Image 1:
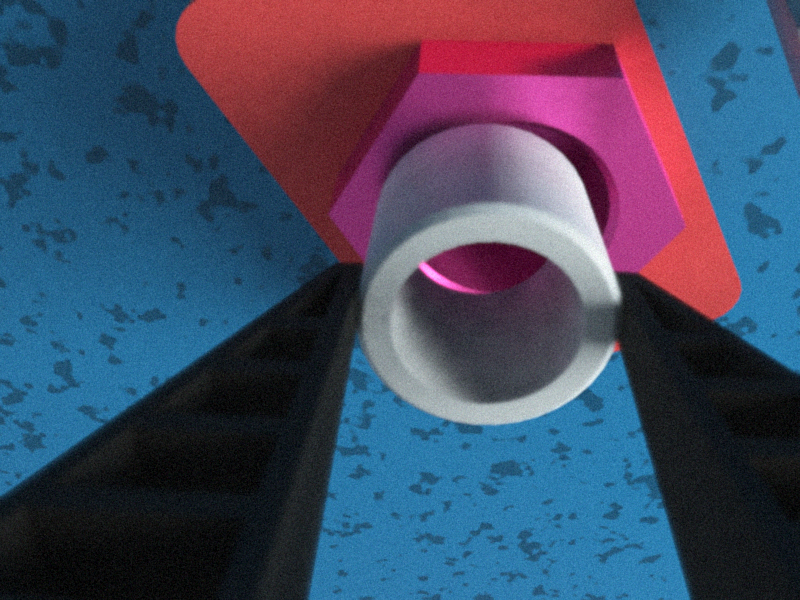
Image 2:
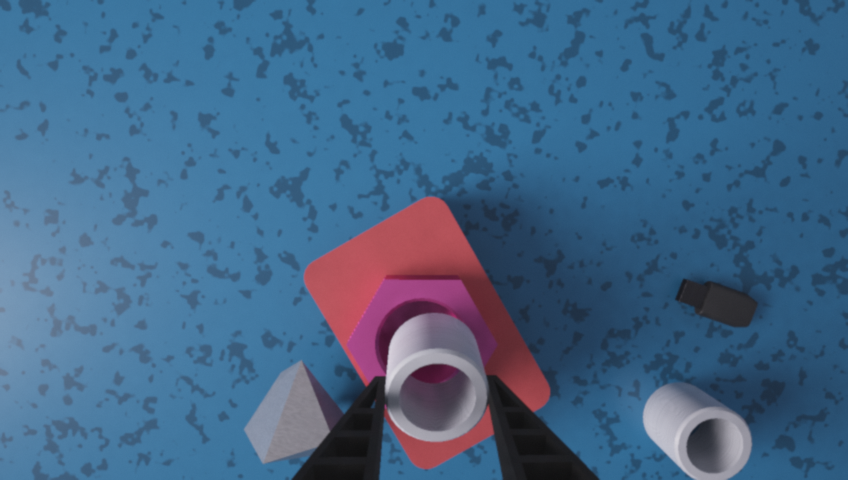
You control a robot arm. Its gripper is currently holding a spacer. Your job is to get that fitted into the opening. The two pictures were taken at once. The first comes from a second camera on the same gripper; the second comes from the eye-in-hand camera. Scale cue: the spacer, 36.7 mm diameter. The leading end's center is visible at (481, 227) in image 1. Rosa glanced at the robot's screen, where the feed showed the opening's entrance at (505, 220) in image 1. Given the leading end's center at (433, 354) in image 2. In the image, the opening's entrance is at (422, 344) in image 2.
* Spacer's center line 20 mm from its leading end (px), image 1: (484, 285)
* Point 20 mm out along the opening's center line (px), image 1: (510, 293)
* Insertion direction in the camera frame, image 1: [0.06, -0.66, 0.75]
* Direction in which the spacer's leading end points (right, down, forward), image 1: [0.06, -0.52, 0.85]
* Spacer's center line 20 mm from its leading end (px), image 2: (435, 380)
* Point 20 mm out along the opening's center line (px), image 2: (423, 360)
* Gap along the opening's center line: 5.5 mm
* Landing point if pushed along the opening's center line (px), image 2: (433, 350)
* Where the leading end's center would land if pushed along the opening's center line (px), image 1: (480, 208)
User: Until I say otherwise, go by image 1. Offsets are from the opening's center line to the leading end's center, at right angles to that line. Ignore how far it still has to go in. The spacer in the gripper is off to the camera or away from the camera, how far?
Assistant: To the camera, 2.9 mm.
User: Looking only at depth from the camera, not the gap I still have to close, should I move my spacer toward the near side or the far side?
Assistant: Toward the far side.
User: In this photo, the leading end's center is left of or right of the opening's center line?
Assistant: Left
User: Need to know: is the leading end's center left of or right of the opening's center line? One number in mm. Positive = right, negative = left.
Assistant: -4.3
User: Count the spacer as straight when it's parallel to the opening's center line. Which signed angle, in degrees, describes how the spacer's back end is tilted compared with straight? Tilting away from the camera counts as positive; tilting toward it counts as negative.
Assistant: -10°
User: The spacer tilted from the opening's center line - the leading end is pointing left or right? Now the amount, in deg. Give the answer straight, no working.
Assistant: 1 degree left
